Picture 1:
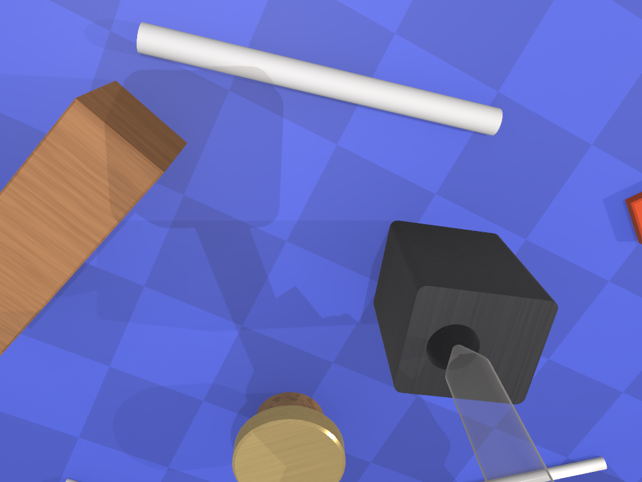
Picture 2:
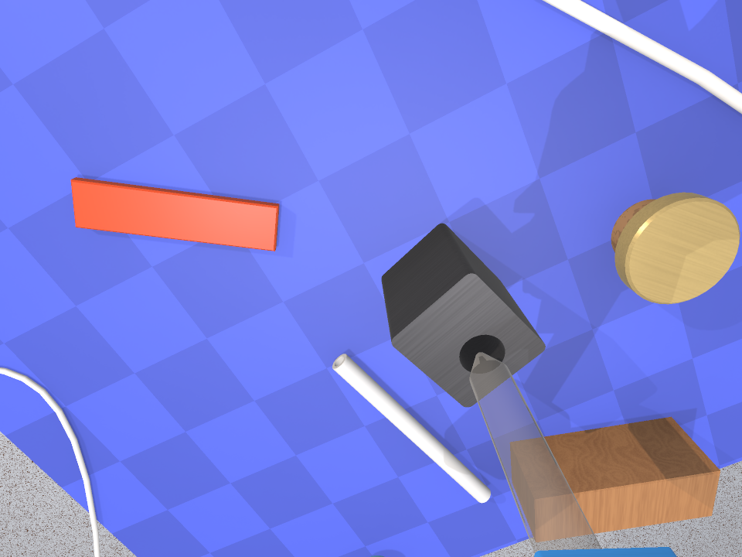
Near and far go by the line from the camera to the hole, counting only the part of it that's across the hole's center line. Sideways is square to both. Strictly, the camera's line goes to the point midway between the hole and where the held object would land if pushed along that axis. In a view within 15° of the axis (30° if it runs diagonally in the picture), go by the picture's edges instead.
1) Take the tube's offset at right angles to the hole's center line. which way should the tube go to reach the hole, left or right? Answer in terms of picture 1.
left
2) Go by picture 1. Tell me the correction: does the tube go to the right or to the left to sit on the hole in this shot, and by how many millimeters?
To the left, 1.0 millimeters
